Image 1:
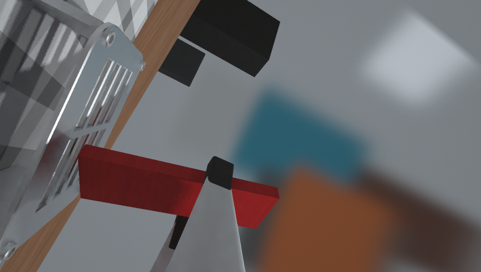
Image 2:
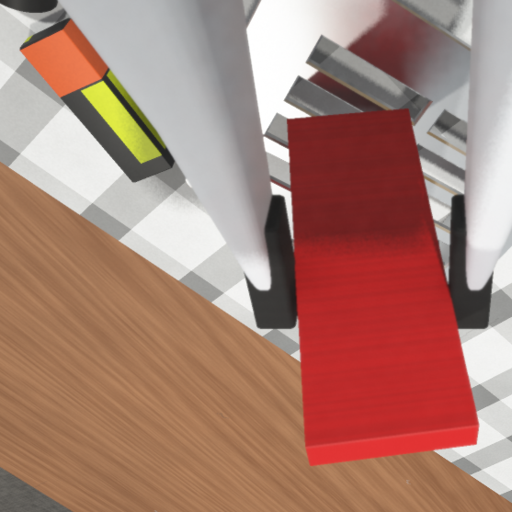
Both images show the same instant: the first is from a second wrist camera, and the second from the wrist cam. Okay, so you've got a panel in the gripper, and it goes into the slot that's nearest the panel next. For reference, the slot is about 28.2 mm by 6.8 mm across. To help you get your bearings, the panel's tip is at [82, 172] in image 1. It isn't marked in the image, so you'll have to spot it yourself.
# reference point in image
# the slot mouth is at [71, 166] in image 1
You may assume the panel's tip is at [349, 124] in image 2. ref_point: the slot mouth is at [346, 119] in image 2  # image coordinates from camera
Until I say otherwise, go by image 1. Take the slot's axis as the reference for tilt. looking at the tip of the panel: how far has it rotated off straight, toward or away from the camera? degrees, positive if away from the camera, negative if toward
+4°

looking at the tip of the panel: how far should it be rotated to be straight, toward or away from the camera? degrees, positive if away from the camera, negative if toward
-4°

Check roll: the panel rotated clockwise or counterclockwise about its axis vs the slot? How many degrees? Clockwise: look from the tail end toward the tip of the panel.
Counterclockwise, 33 degrees

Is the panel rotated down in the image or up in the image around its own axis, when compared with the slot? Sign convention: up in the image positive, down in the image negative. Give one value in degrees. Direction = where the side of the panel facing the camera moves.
-33

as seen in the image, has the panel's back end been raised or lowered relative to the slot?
it's been raised.

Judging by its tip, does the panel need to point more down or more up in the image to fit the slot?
up

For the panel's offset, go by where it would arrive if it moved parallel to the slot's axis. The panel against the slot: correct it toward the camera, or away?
away

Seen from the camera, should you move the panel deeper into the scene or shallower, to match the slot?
Deeper
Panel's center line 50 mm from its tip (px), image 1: [200, 196]
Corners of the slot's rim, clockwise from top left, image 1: [82, 137], [88, 134], [61, 193], [52, 199]
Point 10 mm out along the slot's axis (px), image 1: [95, 175]
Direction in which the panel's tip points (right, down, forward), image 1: [-0.94, -0.26, -0.24]
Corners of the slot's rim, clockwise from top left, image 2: [299, 77], [403, 137], [389, 157], [285, 100]
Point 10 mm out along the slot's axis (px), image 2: [342, 142]
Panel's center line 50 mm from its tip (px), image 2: [371, 287]
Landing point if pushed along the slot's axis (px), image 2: [350, 111]
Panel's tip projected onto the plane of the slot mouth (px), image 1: [68, 167]

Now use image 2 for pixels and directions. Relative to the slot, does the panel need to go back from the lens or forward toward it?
Back from the lens, 2.1 mm.

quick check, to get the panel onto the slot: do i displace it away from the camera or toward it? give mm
away from the camera, 2.1 mm
